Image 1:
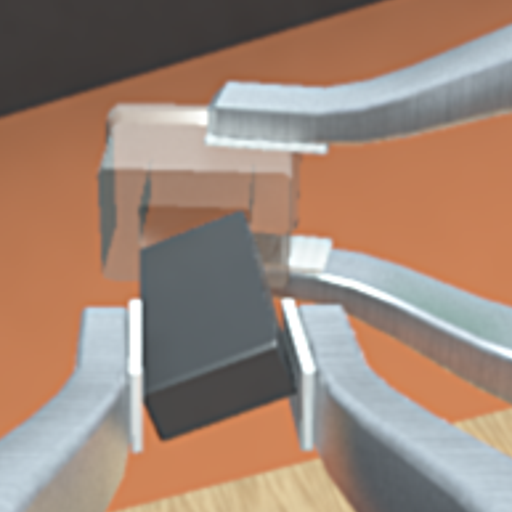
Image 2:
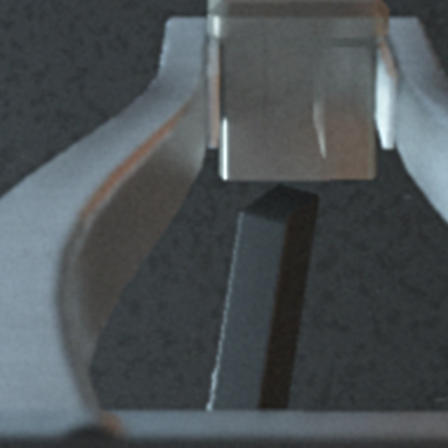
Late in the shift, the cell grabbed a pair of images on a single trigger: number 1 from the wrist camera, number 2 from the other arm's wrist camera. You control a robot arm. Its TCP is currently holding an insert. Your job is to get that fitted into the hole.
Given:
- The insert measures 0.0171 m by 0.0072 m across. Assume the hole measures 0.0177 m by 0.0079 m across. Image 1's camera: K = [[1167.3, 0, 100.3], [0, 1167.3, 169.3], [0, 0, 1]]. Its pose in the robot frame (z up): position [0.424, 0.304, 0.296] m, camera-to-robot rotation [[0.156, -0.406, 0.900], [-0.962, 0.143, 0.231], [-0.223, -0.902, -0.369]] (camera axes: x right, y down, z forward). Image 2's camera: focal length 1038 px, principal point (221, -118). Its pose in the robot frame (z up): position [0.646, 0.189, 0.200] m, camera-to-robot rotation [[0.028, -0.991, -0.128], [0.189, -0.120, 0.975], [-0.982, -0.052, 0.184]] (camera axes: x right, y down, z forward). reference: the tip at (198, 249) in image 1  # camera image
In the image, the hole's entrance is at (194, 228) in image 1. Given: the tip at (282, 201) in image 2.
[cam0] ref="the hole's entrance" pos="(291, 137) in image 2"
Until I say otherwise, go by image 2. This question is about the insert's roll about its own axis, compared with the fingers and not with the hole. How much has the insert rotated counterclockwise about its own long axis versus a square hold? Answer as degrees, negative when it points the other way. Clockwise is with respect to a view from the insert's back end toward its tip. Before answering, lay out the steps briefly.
Across its tip, its midline runs from (262, 195) to (302, 206)
Square in the fingers, that would run from (260, 197) to (303, 204)
So it's rolled about 22° counterclockwise
Answer: +22
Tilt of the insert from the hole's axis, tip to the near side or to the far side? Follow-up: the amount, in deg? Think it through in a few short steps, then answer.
Tip at (282, 201)
30 mm back along its center line: (250, 404)
If it were straight, that would be at (281, 392)
The difference has a component of 16.5 px to the near side
At about 4.15 px/mm, that's 16.5 / 4.15 = 4.0 mm
Its back end leans asin(4.0 / 30) = 8° that way, so its tip points to the far side
Answer: far side, 8°
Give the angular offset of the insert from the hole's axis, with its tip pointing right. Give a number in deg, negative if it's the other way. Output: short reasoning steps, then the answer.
Tip at (282, 201)
30 mm back along its center line: (250, 404)
If it were straight, that would be at (281, 392)
The difference has a component of 30.6 px left
At about 6.76 px/mm, that's 30.6 / 6.76 = 4.5 mm
Its back end leans asin(4.5 / 30) = 9° that way, so its tip points right
Answer: +9
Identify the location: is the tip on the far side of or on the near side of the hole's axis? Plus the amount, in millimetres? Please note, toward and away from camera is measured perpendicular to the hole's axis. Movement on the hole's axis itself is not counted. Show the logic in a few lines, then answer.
Image 2: tip at (282, 201), hole at (291, 137)
Image 1: tip at (198, 249), hole at (194, 228)
Let g be the gap along the axis, d the offset away from image 2's camera, and s the offset to the right in image 2
s ≈ -1.4 mm
In image 2 it looks 9.0 mm out along the axis: 0.93 g - 0.35 d = 9.0
In image 1 it looks 1.2 mm across the axis (right is positive): -0.98 d + 0.21 s = 1.2
Solving: g = 9.1 mm, d = -1.5 mm
Answer: near side, 1.5 mm
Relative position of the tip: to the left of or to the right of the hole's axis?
left
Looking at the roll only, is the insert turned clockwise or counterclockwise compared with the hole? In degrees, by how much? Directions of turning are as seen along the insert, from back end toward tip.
counterclockwise, 22°
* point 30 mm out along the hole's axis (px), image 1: (177, 334)
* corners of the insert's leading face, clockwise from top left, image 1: (141, 250), (240, 212), (255, 248), (157, 285)
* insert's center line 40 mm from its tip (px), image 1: (215, 368)
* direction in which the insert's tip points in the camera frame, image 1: [0.03, -0.29, 0.96]
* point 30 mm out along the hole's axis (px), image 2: (291, 330)
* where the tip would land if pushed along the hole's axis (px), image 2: (282, 141)
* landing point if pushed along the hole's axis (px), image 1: (202, 220)
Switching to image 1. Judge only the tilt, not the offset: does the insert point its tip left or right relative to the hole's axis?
left
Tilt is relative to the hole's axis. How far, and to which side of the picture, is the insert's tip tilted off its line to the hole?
6° to the left
